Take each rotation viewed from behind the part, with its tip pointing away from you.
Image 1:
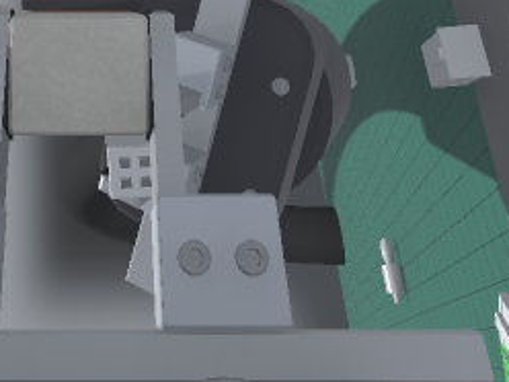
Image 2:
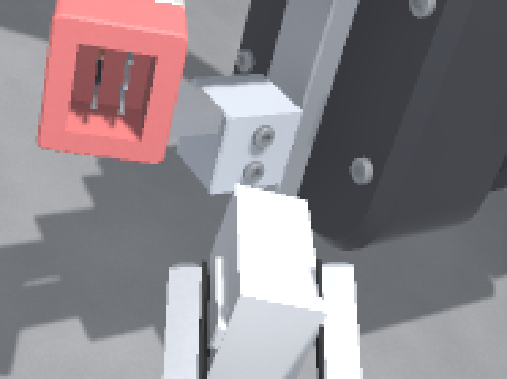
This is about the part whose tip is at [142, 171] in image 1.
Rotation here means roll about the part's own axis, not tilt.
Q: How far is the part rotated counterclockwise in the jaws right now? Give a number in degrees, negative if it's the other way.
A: -19

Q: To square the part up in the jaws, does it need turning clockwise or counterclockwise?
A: counterclockwise
